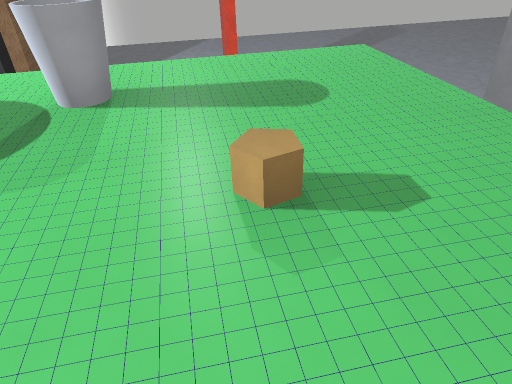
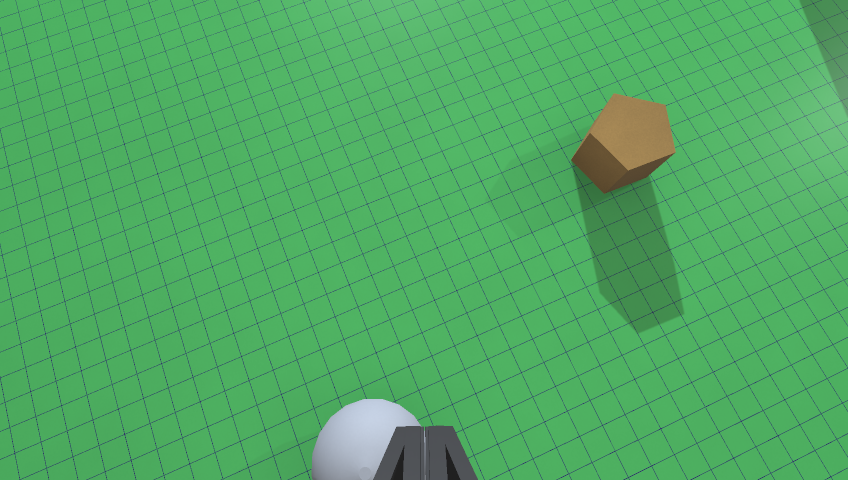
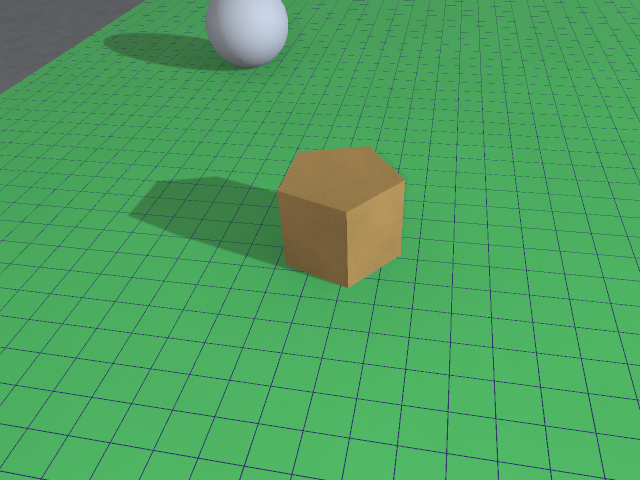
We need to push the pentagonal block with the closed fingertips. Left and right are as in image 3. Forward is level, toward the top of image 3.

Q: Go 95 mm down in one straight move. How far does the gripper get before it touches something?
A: All the way
